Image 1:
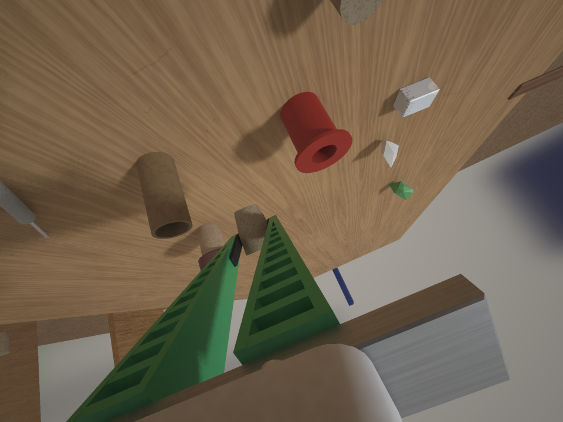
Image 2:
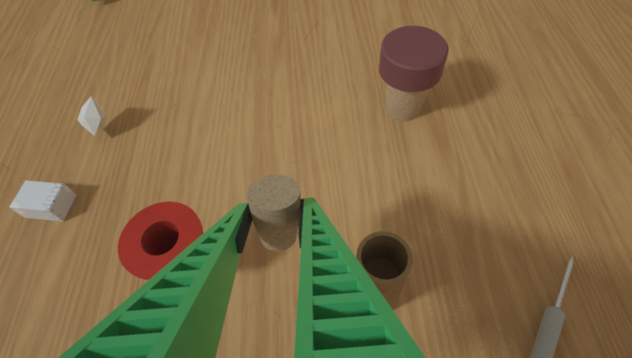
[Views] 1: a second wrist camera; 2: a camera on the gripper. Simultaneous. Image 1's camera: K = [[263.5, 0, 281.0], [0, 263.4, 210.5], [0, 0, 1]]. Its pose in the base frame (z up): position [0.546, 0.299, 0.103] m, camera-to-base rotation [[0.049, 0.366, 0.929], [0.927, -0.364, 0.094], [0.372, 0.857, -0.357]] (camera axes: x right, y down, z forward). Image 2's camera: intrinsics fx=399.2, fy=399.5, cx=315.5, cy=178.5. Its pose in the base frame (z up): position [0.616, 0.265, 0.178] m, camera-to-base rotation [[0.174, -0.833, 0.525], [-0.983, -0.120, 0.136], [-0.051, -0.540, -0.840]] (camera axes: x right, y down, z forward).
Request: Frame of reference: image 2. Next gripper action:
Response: Tilt the grasped plug's back end 2° to the left and 17° toward the viewer, pivoting on its leading end. Move the grasped plug 37.3 mm to the right and 7.5 mm toward the viewer. Then slide it straight in.
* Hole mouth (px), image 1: (172, 229)
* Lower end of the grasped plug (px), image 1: (245, 208)
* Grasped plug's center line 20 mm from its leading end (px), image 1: (260, 244)
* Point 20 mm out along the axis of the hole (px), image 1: (182, 266)
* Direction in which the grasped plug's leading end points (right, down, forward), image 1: [-0.39, -0.92, 0.07]
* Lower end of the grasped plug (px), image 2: (278, 237)
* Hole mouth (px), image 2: (384, 256)
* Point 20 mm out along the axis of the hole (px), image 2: (390, 232)
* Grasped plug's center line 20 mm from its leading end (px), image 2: (274, 196)
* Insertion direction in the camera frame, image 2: [0.05, 0.54, 0.84]
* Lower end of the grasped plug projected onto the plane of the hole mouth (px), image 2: (280, 241)
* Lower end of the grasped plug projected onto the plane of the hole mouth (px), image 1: (243, 202)
